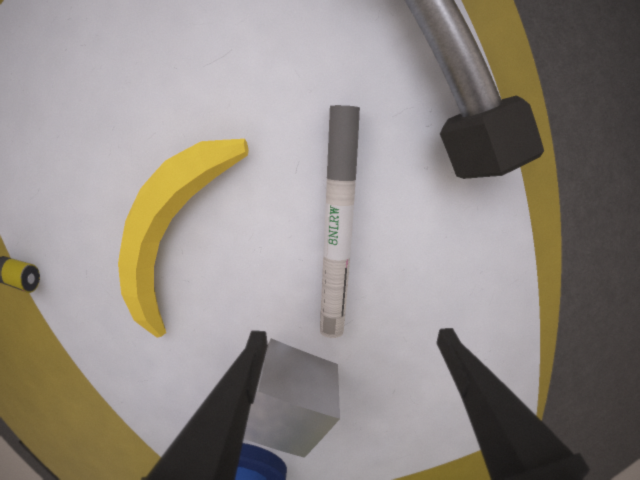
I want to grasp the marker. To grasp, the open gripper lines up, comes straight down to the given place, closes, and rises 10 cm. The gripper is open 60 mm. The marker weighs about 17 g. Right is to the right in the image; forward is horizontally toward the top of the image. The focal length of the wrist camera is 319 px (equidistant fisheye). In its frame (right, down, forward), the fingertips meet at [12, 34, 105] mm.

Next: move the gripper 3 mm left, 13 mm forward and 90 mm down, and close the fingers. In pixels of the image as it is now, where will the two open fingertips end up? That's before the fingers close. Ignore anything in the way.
[286, 226] and [388, 227]

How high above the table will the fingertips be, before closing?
5 mm

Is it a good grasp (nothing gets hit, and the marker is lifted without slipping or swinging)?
Yes.

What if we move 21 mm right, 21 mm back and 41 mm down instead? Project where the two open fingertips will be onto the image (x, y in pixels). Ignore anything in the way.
[328, 324] and [445, 321]

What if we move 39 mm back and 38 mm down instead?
[286, 354] and [403, 353]

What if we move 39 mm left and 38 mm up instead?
[118, 400] and [328, 427]

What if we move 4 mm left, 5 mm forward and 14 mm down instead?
[261, 305] and [419, 305]
